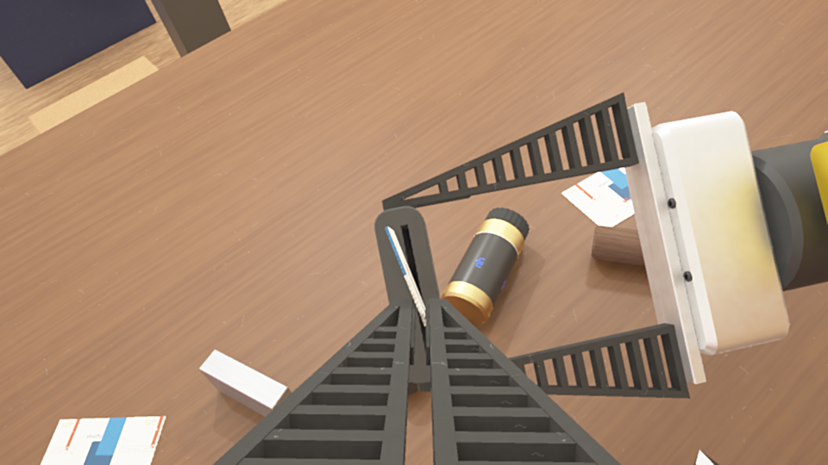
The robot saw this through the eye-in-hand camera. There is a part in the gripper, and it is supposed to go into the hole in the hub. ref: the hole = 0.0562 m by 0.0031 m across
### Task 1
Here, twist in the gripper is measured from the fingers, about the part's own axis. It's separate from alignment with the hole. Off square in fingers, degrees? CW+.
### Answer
-23°

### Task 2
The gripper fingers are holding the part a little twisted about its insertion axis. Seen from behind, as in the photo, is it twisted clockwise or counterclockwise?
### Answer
Counterclockwise

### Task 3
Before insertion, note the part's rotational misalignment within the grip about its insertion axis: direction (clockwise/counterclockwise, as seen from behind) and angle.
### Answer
Counterclockwise, 23°

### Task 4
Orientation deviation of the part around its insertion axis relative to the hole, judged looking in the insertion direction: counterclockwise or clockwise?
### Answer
counterclockwise

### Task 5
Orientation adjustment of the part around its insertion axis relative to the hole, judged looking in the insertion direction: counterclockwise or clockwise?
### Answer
clockwise

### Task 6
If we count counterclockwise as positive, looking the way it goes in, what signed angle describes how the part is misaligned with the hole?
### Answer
11°

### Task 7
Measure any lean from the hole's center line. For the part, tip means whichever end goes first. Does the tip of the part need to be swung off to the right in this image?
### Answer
Yes.

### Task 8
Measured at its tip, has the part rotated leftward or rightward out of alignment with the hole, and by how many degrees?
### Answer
Leftward, 4°

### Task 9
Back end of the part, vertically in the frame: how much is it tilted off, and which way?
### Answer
2°, down
